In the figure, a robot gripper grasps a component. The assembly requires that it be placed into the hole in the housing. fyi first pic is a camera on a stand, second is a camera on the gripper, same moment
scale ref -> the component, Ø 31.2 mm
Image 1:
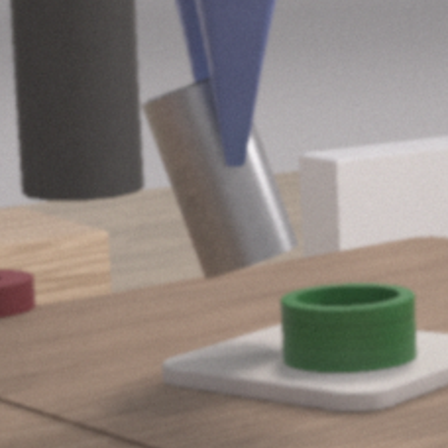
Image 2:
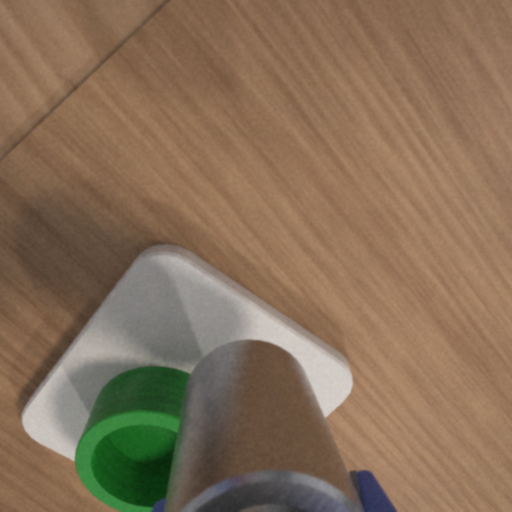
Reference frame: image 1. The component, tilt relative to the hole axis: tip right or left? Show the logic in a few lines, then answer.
Tip at x=251, y=261
50 mm back along its center line: x=196, y=110
If it were straight, that would be at x=243, y=101
The difference has a component of 47.8 px left
At about 3.24 px/mm, that's 47.8 / 3.24 = 14.8 mm
Its back end leans asin(14.8 / 50) = 17° that way, so its tip points right
So: Right
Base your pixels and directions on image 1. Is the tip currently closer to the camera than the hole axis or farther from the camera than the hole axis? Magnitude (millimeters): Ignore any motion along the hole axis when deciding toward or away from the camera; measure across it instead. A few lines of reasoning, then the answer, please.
Image 1: tip at x=251, y=261, hole at x=347, y=295
Image 2: tip at x=248, y=401, hole at x=148, y=467
Let g be the gap along the axis, d the offset away from image 1's camera, and s the offset to the right in image 1
s ≈ -28.7 mm
In image 1 it looks 12.1 mm out along the axis: 0.98 g + 0.2 d = 12.1
In image 2 it looks 19.7 mm across the axis (right is positive): 0.96 d + 0.28 s = 19.7
Solving: g = 6.5 mm, d = 28.9 mm
So: Farther, 28.9 mm
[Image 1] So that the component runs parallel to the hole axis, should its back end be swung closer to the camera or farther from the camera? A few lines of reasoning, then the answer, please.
If it were straight, the component would be seen about 80° from end-on
It's seen about 85° from end-on
Its back end leans 85 - 80 = 5° farther from the camera, so its tip points closer to the camera
So: Closer
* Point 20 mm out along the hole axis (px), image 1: x=344, y=229
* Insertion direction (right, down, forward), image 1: [0.04, 0.99, 0.15]
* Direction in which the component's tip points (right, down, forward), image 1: [0.34, 0.94, 0.08]
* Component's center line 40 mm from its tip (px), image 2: x=259, y=500
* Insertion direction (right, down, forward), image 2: [0.00, -0.43, 0.90]
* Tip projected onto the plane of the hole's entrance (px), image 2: x=249, y=383
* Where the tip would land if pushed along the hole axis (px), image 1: x=252, y=282
